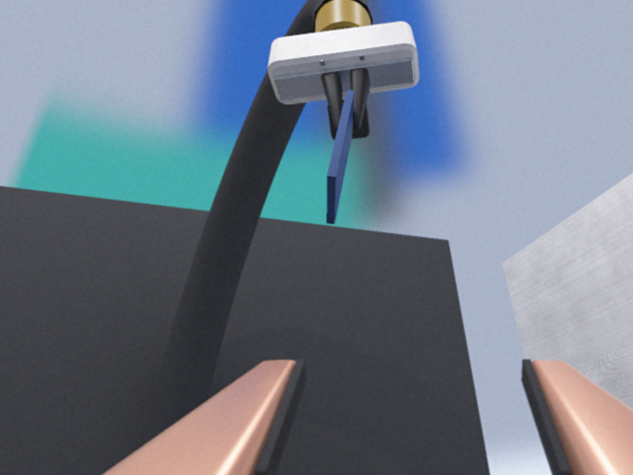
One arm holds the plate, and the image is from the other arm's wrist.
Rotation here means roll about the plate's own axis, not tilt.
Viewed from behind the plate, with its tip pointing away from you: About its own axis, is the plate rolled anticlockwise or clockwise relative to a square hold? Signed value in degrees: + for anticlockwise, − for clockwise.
11.7
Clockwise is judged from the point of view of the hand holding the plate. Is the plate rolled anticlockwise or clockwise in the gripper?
Anticlockwise
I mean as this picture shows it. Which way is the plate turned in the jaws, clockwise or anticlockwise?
Clockwise
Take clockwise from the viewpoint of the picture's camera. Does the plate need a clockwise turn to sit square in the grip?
No
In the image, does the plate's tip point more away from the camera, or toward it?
Toward
